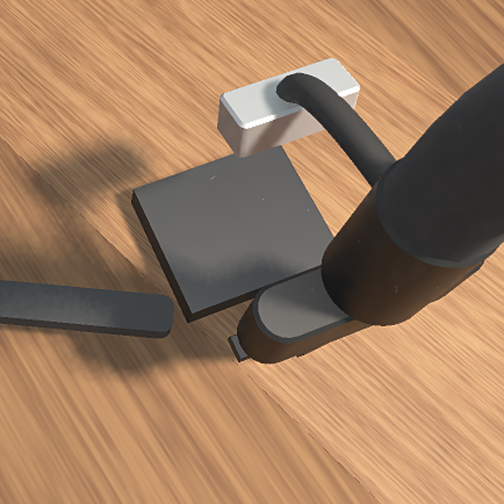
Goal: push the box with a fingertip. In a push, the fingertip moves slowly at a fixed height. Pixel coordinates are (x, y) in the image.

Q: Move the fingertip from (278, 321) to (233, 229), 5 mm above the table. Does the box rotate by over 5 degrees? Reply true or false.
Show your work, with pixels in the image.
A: In the image, it goes mostly up.
The center of mass is at (233, 228).
The push's line passes through the center of mass.
Pushing up, through the center of mass, slides it with almost no turn.
Answer: false
